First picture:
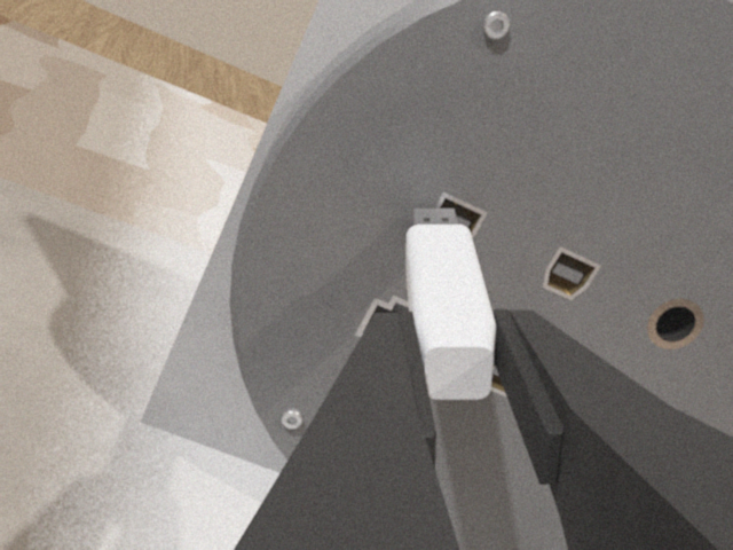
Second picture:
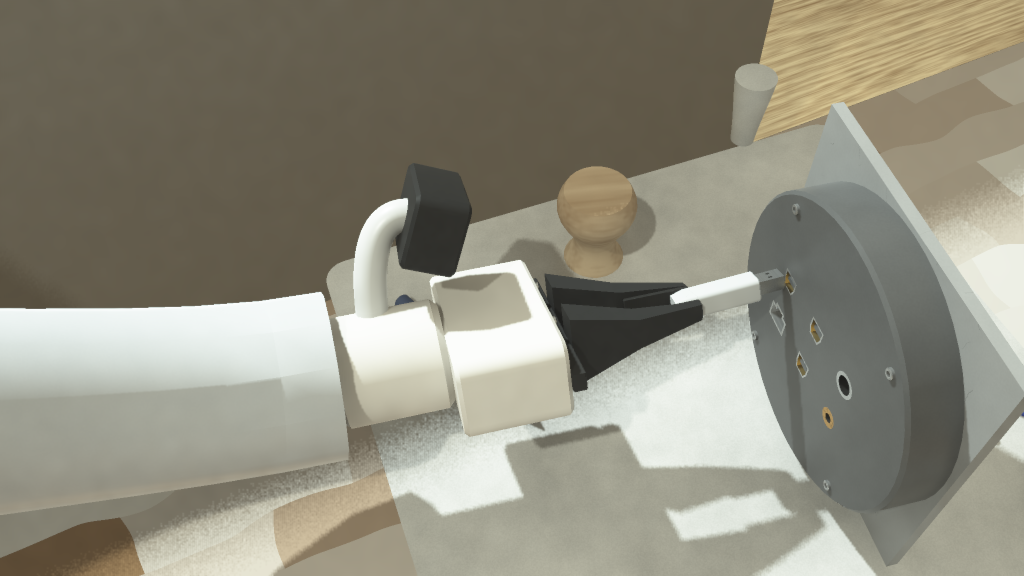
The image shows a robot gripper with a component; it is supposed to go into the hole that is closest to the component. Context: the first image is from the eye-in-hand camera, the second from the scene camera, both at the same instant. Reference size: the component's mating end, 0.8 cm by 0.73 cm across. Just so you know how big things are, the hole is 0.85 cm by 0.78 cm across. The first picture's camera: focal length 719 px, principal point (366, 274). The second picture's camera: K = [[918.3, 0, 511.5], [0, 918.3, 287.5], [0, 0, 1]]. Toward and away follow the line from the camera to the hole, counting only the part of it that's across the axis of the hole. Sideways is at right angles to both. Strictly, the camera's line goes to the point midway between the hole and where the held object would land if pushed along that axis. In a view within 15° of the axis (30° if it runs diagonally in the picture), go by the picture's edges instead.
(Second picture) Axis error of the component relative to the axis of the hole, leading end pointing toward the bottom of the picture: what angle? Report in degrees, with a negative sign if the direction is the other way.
-3
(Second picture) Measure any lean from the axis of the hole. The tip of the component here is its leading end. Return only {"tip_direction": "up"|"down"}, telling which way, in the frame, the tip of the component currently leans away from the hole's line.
{"tip_direction": "up"}
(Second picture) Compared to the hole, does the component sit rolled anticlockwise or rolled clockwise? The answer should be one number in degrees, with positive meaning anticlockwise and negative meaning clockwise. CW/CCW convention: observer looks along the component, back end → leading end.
26
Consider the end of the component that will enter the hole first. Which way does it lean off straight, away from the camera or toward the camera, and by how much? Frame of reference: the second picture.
Toward the camera, 4°
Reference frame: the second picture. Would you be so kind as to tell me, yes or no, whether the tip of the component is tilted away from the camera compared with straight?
No
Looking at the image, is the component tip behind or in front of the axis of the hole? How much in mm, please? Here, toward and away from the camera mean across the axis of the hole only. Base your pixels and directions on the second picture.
3.9 mm behind
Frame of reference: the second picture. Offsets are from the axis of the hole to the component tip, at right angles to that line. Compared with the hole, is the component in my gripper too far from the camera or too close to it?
It's too far from the camera.
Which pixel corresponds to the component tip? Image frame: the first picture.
(433, 225)
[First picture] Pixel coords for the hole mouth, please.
(454, 222)
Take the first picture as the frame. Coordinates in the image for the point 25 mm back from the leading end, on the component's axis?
(443, 284)
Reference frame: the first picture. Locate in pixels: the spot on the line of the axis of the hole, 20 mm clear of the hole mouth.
(470, 259)
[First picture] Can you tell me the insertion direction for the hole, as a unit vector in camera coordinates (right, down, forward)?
[-0.03, -0.39, 0.92]
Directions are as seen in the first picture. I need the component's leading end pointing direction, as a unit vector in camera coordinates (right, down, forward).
[0.01, -0.47, 0.88]
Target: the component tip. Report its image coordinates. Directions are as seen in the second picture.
(781, 279)
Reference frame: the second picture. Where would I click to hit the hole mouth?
(789, 283)
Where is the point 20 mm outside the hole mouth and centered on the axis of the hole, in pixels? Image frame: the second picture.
(747, 291)
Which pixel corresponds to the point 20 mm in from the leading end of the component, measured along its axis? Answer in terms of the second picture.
(739, 290)
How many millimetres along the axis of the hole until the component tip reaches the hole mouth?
1.8 mm
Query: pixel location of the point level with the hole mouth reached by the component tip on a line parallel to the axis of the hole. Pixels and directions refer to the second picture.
(785, 278)
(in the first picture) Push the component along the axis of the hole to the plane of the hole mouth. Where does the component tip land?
(432, 222)
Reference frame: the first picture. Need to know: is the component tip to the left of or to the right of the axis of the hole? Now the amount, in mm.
4.2 mm left
